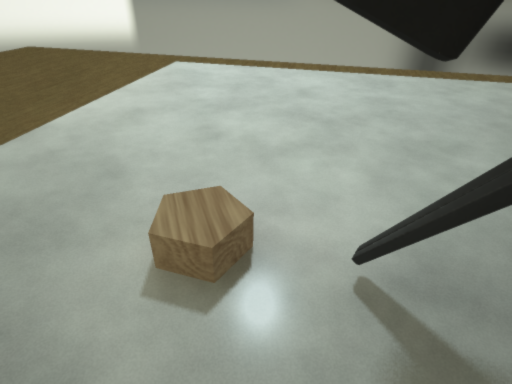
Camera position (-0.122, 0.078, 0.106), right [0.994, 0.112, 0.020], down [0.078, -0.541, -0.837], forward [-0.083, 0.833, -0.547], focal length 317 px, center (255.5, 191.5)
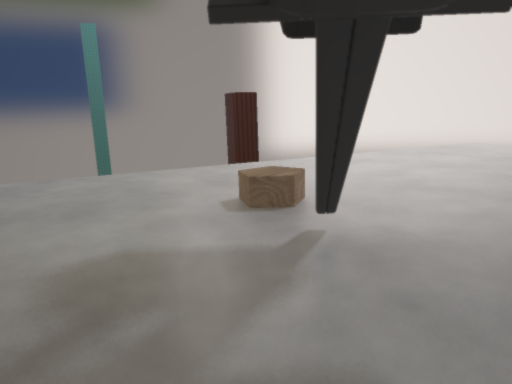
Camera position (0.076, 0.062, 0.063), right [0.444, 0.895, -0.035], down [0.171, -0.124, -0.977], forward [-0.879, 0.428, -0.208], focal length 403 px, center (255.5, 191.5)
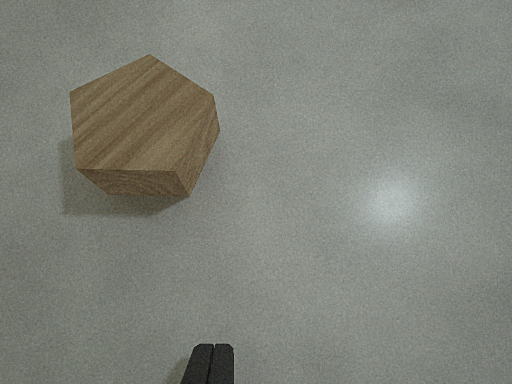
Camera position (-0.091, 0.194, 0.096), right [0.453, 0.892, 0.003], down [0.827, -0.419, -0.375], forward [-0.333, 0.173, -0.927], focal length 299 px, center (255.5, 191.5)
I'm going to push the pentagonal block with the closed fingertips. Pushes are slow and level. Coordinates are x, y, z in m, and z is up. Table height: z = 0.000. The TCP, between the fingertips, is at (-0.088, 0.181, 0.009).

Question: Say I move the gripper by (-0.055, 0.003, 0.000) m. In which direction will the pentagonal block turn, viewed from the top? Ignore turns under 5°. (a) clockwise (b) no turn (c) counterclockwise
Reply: b
